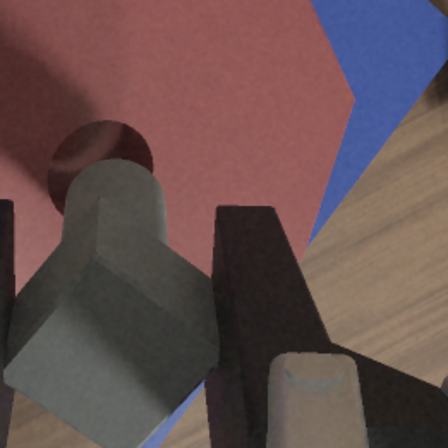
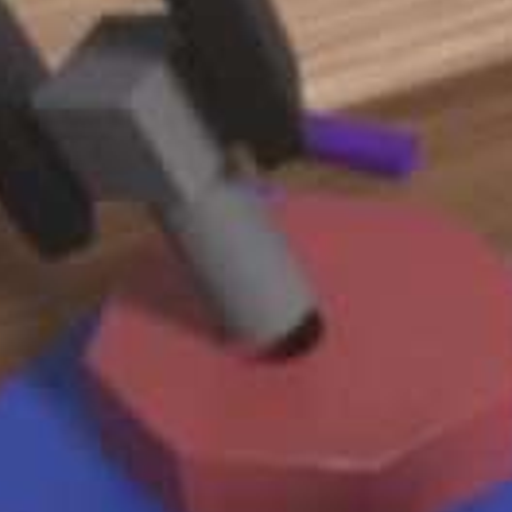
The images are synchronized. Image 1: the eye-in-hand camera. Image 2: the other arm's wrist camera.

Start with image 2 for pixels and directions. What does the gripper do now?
Swing the gripped peg's tail end 21 degrees right, pivoting on its leading end. Shift the gripped peg 2 mm away from the camera. Then slide it straight in.
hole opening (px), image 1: (101, 174)
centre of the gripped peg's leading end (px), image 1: (115, 206)
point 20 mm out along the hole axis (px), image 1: (158, 231)
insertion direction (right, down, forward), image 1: [-0.36, -0.44, 0.83]
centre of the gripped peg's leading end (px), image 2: (267, 309)
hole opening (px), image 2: (269, 330)
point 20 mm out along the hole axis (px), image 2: (257, 205)
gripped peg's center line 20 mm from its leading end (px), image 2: (198, 195)
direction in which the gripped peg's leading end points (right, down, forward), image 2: [0.37, 0.68, 0.63]
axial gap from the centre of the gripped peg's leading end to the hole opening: 5 mm
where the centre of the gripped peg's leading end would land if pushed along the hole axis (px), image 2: (270, 341)
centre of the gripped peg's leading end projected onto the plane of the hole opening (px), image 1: (101, 192)

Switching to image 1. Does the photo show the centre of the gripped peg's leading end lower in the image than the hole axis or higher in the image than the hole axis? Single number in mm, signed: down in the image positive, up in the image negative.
2

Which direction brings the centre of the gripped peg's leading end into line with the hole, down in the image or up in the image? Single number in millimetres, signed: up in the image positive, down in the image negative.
2
